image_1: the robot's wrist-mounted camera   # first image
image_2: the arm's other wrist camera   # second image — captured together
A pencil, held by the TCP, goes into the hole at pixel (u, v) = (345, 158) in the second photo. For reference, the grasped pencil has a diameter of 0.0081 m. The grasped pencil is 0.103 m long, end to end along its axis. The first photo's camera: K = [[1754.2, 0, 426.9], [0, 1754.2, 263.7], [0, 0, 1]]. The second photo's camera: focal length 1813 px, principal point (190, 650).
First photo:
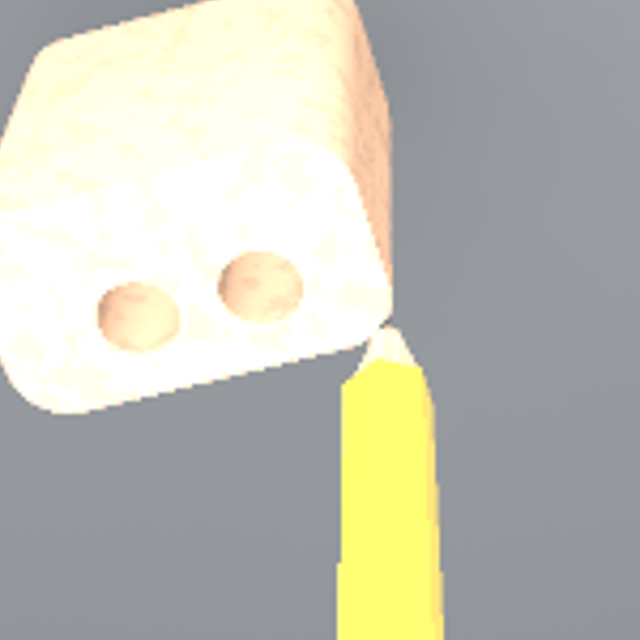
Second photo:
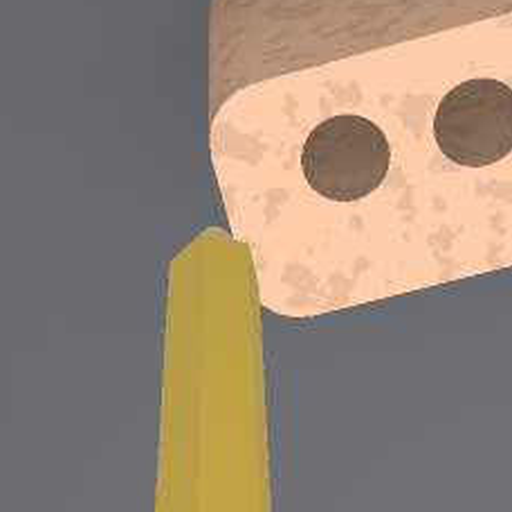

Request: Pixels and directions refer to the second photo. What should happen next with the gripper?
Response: Shift the pencil 12.8 mm right and 1.3 mm towards the camera. Then slide it straight in.
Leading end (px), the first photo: (387, 320)
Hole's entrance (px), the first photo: (260, 287)
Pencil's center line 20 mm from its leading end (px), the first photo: (389, 455)
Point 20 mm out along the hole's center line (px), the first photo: (248, 404)
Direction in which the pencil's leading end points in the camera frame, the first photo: [-0.03, -0.54, 0.84]
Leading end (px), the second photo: (214, 228)
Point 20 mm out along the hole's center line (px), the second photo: (359, 240)
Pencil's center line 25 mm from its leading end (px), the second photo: (214, 338)
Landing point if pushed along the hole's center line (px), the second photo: (214, 186)
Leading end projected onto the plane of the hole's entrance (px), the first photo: (386, 262)
